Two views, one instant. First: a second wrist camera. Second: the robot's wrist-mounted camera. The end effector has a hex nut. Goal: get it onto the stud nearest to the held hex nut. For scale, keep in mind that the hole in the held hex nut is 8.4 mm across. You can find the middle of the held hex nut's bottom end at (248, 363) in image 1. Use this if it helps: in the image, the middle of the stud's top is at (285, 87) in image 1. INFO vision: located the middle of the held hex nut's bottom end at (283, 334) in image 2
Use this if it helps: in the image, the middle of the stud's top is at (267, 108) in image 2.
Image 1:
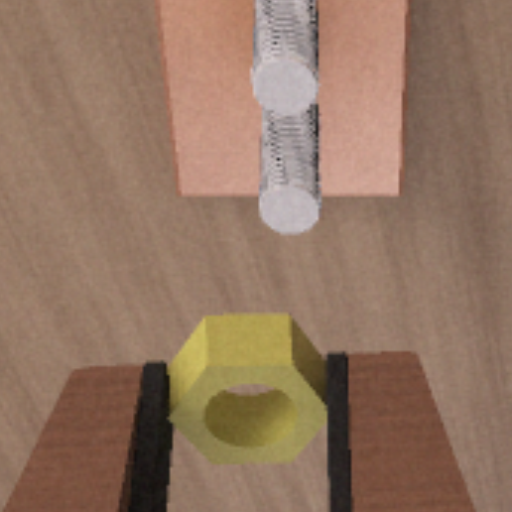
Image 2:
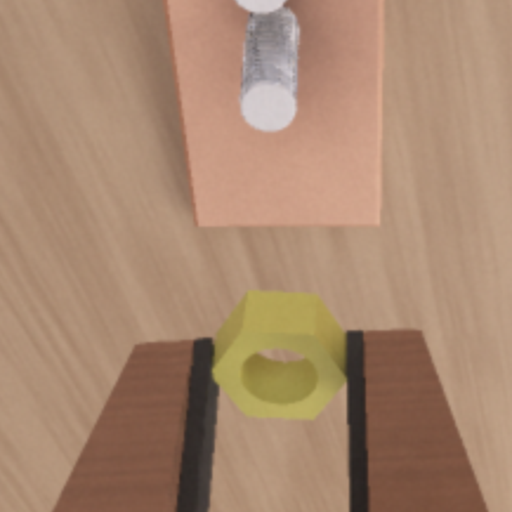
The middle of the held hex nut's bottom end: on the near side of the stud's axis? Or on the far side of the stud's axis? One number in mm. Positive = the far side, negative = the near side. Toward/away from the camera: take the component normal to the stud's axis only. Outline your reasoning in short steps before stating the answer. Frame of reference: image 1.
Image 1: leading end at (248, 363), stud at (285, 87)
Image 2: leading end at (283, 334), stud at (267, 108)
Let g be the gap along the axis, d the offset away from image 1's camera, and s the offset to the right in image 1
s ≈ -3.2 mm
In image 1 it looks 24.8 mm out along the axis: 0.53 g + 0.85 d + 0.02 s = 24.8
In image 2 it looks 24.0 mm out along the axis: 0.53 g - 0.85 d + 0.05 s = 24.0
Solving: g = 46.2 mm, d = 0.4 mm
=> 0.4
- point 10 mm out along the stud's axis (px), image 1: (285, 137)
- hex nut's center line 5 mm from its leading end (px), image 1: (250, 402)
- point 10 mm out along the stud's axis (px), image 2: (265, 149)
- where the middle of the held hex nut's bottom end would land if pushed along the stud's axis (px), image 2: (290, 107)
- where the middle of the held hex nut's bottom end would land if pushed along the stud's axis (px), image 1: (257, 89)

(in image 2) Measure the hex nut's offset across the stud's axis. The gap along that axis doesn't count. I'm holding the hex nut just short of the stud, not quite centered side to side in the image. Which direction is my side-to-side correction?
Leftward.

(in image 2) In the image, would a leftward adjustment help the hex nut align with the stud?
Yes
